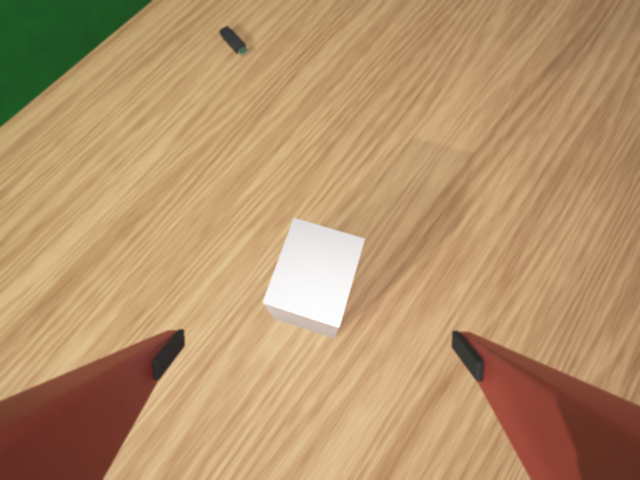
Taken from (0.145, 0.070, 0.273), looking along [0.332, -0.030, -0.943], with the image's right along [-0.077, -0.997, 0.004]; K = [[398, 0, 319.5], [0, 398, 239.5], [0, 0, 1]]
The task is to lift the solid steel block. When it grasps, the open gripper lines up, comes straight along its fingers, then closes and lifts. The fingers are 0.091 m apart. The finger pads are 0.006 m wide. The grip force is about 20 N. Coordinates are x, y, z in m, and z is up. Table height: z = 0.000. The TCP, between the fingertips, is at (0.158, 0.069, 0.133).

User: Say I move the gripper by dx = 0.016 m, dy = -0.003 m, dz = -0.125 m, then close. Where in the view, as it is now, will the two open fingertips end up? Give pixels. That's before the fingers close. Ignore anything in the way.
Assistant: (250, 331) and (390, 332)

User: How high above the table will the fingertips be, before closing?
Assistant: 0.008 m

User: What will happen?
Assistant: It slips out as the fingers close.

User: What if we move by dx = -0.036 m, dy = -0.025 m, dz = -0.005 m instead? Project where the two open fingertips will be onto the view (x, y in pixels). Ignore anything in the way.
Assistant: (264, 444) and (543, 446)

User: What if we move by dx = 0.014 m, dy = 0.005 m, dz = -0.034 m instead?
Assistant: (199, 312) and (408, 313)

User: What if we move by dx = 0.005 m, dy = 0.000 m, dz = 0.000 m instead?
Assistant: (185, 323) and (448, 324)

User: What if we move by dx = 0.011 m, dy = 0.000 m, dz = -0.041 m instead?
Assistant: (215, 322) and (417, 323)
